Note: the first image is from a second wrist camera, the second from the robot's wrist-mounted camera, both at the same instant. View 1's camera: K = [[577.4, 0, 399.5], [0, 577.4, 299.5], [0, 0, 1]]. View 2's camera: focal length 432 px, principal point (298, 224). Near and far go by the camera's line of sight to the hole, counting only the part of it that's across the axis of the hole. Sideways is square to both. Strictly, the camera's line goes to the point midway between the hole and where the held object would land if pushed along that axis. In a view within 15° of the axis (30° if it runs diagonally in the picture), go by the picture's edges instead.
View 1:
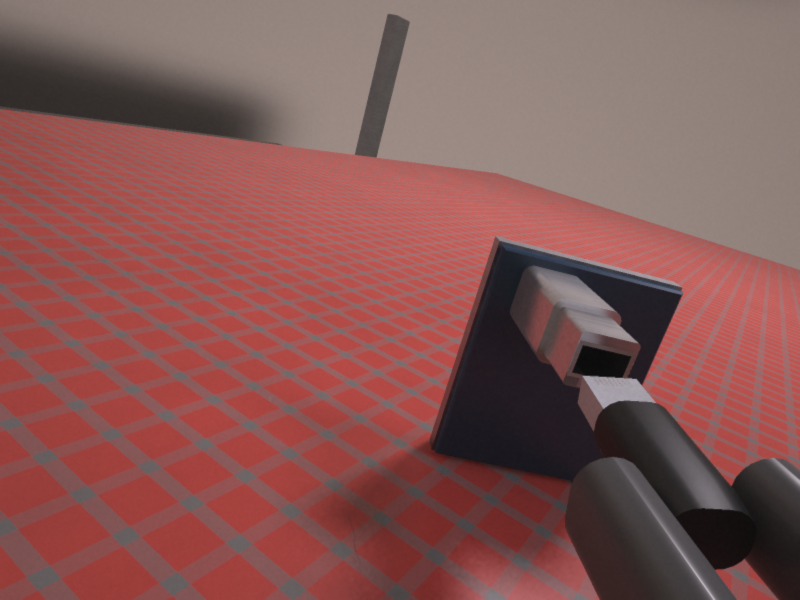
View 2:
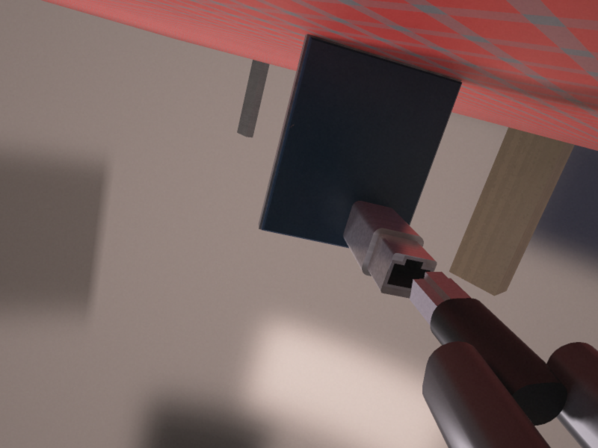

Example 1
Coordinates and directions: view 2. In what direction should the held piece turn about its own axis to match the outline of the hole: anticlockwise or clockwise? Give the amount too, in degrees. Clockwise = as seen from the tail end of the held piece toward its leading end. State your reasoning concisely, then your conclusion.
Across its leading end, its midline runs from (427, 301) to (432, 274)
Matched to the hole, that would run from (424, 301) to (435, 275)
So it's rolled about 12° anticlockwise
So: clockwise, 12°
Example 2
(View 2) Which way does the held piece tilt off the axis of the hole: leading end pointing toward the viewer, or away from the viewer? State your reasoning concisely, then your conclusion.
If it were straight, the held piece would be seen about 37° from end-on
It's seen about 39° from end-on
Its tail end leans 39 - 37 = 2° away from the viewer, so its leading end points toward the viewer
So: toward
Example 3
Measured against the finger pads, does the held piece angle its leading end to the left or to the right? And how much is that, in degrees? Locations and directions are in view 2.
left, 5°
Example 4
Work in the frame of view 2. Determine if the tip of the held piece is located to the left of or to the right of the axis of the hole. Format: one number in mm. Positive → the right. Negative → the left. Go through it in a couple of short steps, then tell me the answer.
Leading end at (429, 288), hole at (408, 277)
Gap along the axis ≈ 10.0 mm
Pushed straight in, it lands at (417, 272)
Its miss has a component of 9.4 px to the right
Scale that way ≈ 3.25 px/mm
Offset = 9.4 / 3.25 = 2.9 mm
So: 2.9
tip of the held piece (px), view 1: (606, 390)
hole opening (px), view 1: (601, 364)
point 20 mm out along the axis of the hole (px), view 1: (638, 408)
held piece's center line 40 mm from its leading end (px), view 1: (691, 513)
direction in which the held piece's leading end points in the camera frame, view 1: [0.02, -0.32, 0.95]
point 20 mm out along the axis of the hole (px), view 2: (434, 311)
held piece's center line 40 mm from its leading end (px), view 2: (517, 385)
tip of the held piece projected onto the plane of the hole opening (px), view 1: (590, 370)
